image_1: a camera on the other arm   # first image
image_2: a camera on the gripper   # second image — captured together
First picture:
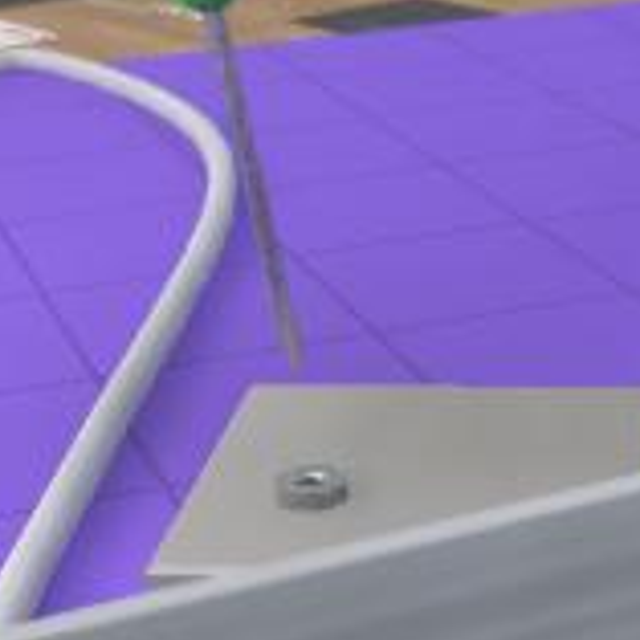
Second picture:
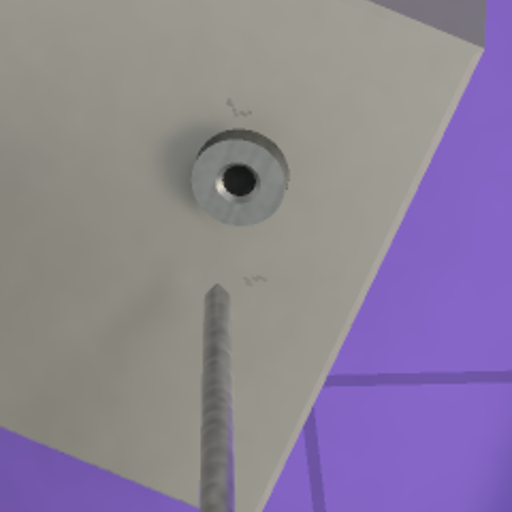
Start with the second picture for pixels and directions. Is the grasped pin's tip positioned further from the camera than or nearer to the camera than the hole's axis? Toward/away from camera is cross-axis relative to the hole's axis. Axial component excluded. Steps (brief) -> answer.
The second picture: tip at [217, 285], hole at [238, 183]
The first picture: tip at [297, 370], hole at [310, 479]
Let g be the gap along the axis, d the offset away from the second picture's camera, and s the offset to the right in the second picture
s ≈ 1.0 mm
In the second picture it looks 7.5 mm out along the axis: 0.44 g + 0.9 d - 0.01 s = 7.5
In the first picture it looks 11.1 mm out along the axis: 0.92 g + 0.4 d + 0.06 s = 11.1
Solving: g = 10.6 mm, d = 3.1 mm
Answer: Further
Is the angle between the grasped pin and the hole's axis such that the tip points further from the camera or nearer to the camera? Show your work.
If it were straight, the grasped pin would be seen about 29° from end-on
It's seen about 22° from end-on
Its back end leans 29 - 22 = 7° nearer to the camera, so its tip points further from the camera
Answer: Further
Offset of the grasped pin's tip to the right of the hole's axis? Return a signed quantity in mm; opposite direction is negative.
1.0
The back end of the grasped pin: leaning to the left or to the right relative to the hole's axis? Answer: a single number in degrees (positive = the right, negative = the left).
7
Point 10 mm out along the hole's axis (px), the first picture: [304, 387]
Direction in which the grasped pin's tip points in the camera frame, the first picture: [0.17, 0.85, 0.50]
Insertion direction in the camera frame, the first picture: [0.04, 0.92, 0.39]
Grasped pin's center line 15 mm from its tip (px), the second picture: [217, 373]
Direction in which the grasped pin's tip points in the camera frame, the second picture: [0.00, -0.30, 0.95]
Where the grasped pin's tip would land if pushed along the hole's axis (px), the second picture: [238, 222]
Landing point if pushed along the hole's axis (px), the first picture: [303, 466]
